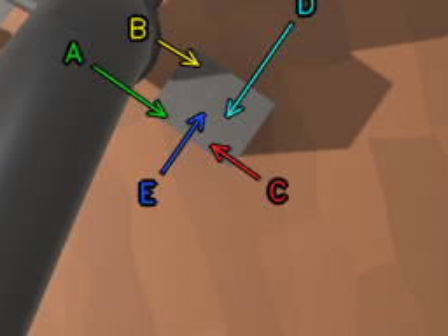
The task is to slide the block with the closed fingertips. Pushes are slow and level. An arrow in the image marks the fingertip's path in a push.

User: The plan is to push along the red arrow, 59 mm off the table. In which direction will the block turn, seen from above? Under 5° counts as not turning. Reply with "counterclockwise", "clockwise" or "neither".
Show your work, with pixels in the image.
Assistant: The push goes from (258, 177) to (212, 146).
In the image, it goes mostly left.
The center of mass is at (211, 104).
The push's line passes below the center of mass.
Pushing left, below the center of mass, turns it clockwise.
Answer: clockwise
